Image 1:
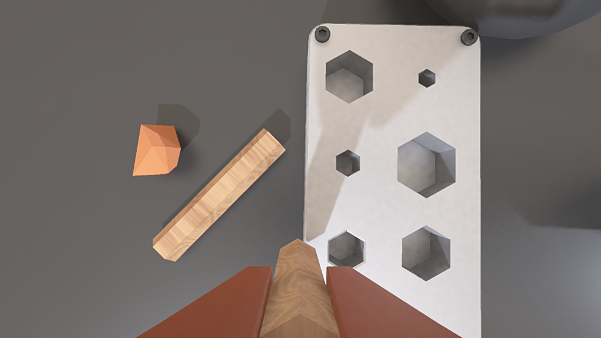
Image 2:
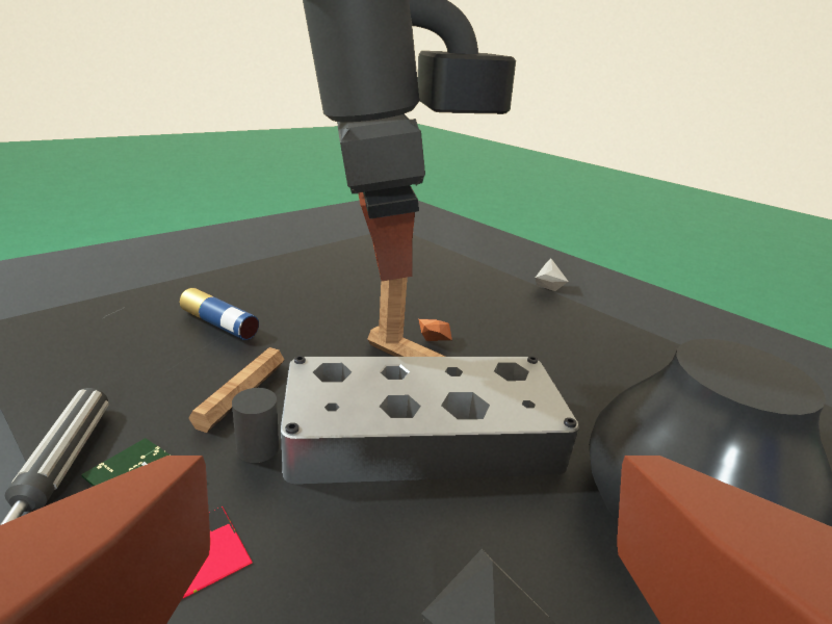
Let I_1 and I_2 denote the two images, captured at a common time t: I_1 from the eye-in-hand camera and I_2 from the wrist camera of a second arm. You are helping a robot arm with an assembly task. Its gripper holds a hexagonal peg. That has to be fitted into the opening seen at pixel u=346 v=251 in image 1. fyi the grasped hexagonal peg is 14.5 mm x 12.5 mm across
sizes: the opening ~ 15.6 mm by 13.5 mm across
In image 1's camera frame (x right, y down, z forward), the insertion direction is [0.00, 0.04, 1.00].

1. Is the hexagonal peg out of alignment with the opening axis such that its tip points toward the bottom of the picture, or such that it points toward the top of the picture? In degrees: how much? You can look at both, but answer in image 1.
up, 1°
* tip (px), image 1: [297, 258]
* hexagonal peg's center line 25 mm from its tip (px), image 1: [298, 277]
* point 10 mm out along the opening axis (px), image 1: [350, 256]
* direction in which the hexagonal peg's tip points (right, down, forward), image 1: [-0.01, 0.03, 1.00]
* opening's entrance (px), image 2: [394, 371]
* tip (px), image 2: [390, 338]
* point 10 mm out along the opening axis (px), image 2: [395, 356]
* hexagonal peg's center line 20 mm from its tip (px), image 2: [392, 307]
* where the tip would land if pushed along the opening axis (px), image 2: [389, 353]
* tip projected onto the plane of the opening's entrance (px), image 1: [297, 252]
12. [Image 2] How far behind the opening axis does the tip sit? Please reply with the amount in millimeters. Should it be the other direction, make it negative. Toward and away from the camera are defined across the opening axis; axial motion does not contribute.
18.7
